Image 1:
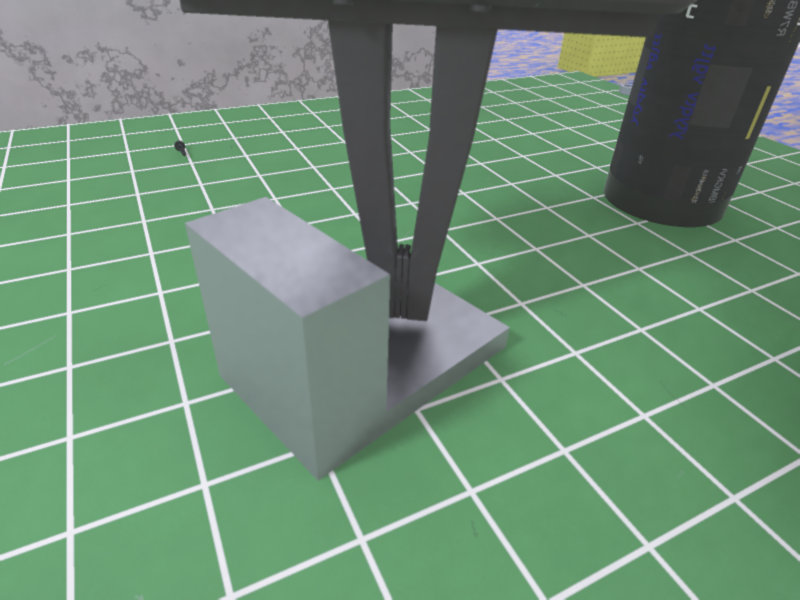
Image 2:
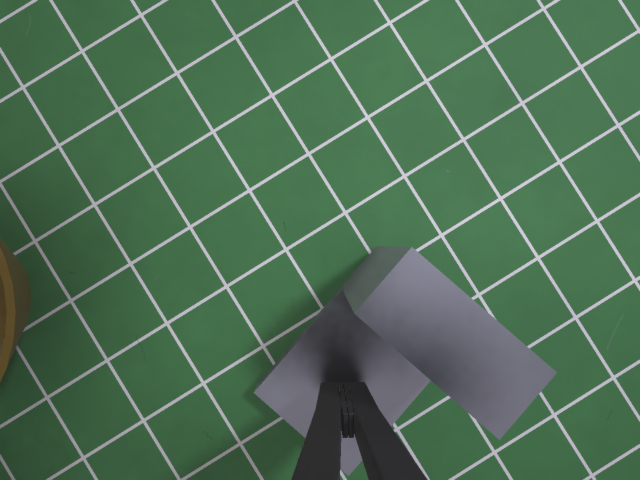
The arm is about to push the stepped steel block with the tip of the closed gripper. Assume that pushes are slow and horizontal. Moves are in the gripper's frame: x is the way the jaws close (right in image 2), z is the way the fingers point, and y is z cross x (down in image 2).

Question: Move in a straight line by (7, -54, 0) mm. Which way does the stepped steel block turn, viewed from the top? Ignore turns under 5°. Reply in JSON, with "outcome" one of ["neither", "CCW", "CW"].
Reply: {"outcome": "CW"}
